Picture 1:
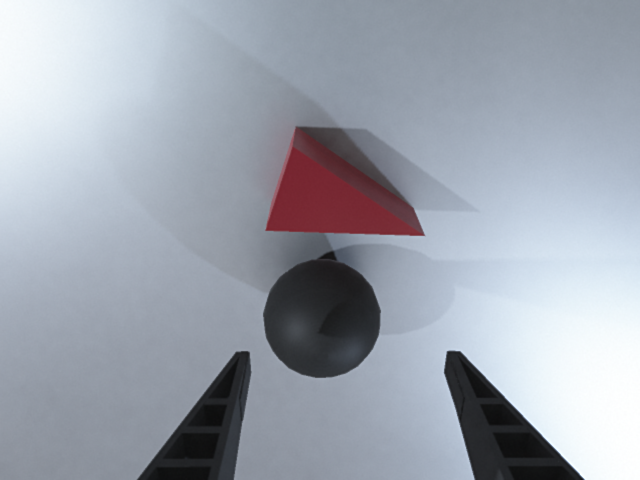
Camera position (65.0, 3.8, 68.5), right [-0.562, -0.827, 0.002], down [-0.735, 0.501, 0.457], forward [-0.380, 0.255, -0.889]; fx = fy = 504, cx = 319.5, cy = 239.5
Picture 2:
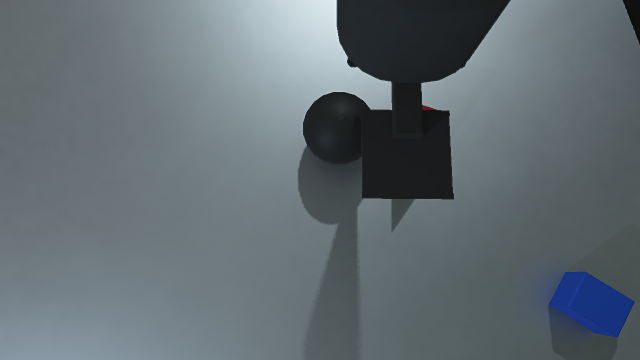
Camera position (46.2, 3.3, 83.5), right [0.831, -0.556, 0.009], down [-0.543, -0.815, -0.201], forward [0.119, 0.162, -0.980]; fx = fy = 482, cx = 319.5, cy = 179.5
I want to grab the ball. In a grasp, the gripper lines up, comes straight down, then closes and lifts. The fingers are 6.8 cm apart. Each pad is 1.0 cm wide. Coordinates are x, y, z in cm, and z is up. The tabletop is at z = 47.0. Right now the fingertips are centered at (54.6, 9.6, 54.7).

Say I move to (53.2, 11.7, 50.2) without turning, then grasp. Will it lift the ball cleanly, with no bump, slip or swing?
Yes.

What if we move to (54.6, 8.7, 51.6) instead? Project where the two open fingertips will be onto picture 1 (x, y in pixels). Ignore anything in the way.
(278, 299) and (448, 299)

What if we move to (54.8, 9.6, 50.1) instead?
(260, 286) and (418, 285)

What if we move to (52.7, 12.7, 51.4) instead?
(229, 369) and (385, 369)

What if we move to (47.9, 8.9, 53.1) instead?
(365, 431) and (525, 431)

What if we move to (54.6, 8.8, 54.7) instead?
(269, 351) and (466, 351)

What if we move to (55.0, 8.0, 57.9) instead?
(272, 404) and (512, 403)

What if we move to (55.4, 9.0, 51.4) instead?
(259, 287) and (430, 287)

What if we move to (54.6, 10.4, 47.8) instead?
(254, 271) and (397, 271)
